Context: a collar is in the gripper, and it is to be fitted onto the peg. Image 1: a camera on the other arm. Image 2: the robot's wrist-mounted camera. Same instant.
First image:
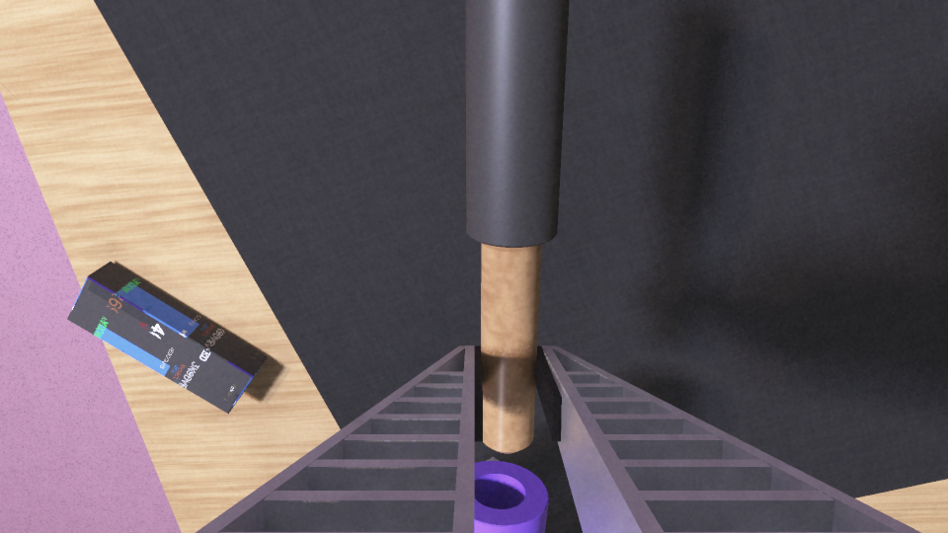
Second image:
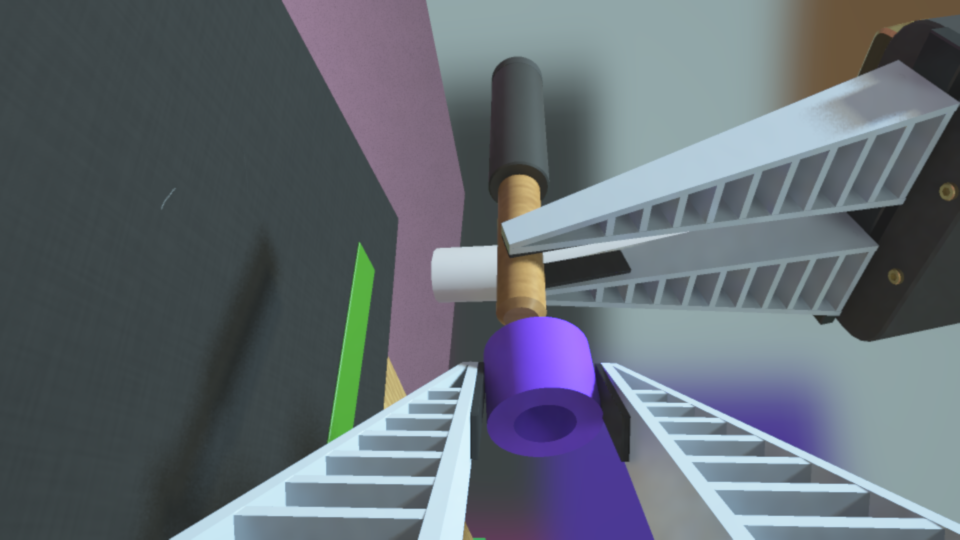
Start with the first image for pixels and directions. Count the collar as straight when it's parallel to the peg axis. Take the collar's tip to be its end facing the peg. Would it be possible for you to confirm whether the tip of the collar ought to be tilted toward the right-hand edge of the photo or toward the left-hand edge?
It ought to be tilted toward the left-hand edge.

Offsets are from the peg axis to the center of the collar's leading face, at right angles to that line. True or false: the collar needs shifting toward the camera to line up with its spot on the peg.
False

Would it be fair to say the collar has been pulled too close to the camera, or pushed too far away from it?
pulled

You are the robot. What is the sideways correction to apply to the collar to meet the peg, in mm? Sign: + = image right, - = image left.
+2 mm

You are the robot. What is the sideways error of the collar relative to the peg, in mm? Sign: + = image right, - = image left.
-2 mm

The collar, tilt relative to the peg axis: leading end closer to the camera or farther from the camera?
Farther

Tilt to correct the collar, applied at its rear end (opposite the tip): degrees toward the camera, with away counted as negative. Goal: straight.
-4°

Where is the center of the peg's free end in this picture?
[506, 441]

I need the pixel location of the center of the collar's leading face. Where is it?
[498, 490]

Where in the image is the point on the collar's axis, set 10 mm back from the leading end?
[495, 522]

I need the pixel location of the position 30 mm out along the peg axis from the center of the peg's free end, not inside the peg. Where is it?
[504, 531]

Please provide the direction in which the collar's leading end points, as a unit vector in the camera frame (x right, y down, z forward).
[0.07, -0.95, -0.31]

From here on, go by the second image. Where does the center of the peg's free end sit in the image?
[521, 319]

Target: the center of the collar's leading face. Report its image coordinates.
[535, 353]

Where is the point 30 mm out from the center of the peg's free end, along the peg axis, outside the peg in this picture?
[523, 416]

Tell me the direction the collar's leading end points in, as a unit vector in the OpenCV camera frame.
[-0.03, -0.66, 0.75]

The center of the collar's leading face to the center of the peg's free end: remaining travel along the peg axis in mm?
13 mm

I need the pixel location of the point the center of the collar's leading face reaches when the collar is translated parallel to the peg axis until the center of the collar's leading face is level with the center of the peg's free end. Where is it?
[534, 313]

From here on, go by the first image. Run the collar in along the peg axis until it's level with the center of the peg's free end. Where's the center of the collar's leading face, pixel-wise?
[499, 449]
